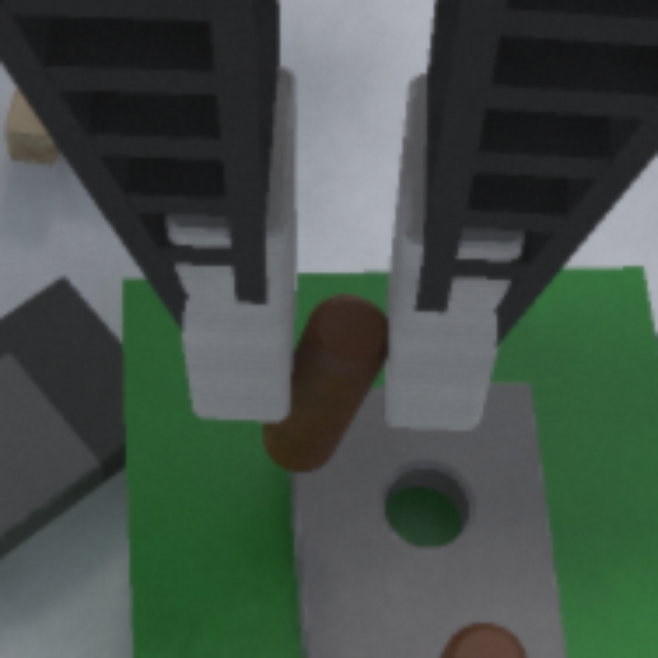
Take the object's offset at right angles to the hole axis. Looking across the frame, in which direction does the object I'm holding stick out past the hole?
To the left.
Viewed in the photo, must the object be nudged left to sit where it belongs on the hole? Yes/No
No
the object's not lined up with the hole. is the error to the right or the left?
to the left
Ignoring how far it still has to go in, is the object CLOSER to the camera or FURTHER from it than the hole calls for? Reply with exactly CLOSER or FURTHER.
FURTHER
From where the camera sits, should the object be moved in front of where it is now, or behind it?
in front
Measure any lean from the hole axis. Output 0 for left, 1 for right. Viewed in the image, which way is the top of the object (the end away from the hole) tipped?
1
